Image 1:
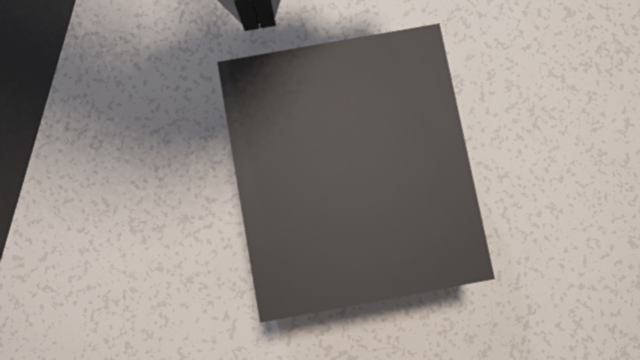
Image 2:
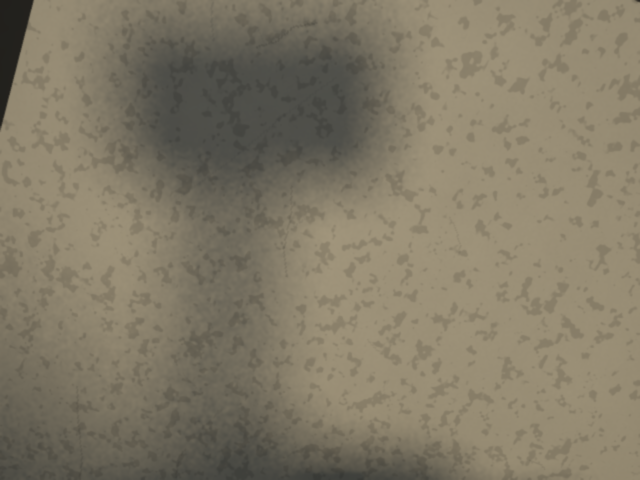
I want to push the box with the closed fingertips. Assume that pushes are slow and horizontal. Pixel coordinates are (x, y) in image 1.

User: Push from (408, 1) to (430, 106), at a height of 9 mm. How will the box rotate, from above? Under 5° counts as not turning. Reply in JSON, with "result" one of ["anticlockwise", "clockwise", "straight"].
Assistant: {"result": "clockwise"}
